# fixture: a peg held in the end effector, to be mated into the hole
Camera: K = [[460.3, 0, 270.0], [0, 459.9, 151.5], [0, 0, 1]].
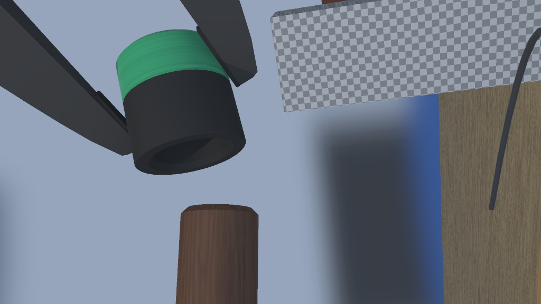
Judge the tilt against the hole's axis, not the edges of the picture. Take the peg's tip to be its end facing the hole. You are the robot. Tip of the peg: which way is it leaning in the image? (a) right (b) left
a
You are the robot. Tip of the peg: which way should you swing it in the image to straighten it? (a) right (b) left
b
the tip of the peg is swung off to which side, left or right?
right
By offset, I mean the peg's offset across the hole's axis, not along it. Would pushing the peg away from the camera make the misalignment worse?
No
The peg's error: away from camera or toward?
Toward the camera.
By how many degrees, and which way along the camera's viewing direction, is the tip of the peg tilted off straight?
4° toward the camera
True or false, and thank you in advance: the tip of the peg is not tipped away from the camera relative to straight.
True
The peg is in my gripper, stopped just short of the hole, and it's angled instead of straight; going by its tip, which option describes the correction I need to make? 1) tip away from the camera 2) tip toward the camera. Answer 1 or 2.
1
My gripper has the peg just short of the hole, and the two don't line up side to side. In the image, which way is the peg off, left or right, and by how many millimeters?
Right, 5.0 mm
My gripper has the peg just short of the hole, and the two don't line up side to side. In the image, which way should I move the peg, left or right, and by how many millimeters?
Left, 5.0 mm
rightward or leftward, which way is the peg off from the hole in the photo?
rightward
